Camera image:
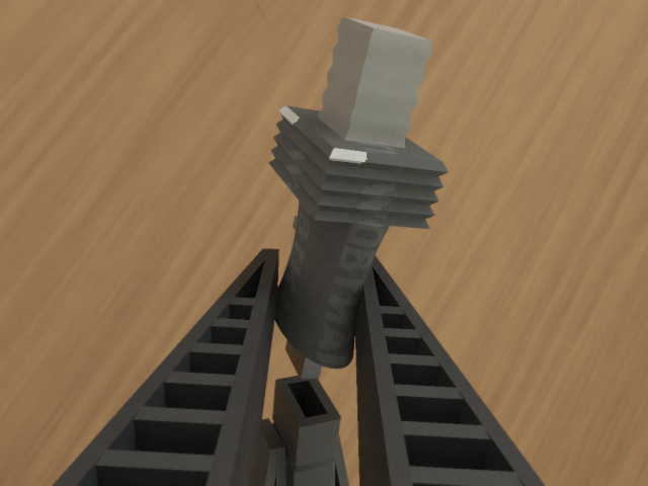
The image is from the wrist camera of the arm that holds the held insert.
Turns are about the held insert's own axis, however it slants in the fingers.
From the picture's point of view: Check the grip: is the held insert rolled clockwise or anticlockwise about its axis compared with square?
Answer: Anticlockwise
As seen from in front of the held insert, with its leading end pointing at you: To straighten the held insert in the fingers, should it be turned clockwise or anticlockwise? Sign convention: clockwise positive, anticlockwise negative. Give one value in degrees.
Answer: -20.8
